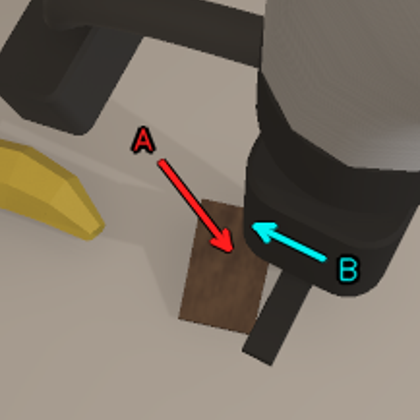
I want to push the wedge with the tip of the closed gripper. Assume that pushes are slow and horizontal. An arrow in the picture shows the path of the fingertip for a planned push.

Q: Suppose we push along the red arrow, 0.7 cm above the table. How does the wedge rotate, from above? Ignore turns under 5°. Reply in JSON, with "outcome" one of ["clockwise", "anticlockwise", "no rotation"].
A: {"outcome": "clockwise"}
